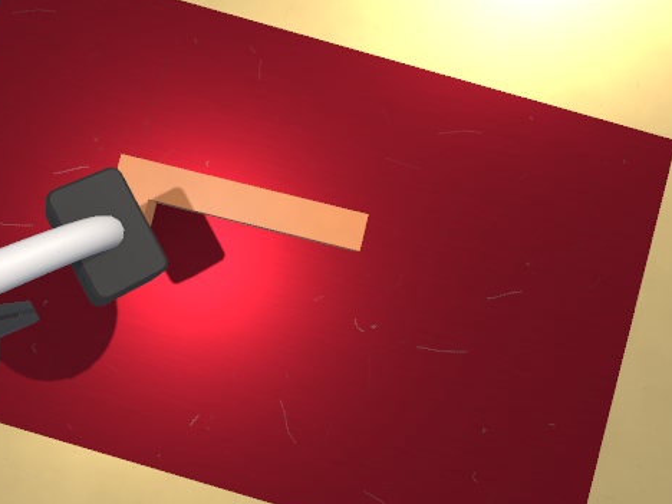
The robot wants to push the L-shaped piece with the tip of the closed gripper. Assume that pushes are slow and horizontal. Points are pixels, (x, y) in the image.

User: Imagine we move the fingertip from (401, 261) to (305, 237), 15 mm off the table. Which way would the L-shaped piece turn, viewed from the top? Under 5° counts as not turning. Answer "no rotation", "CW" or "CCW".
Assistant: no rotation
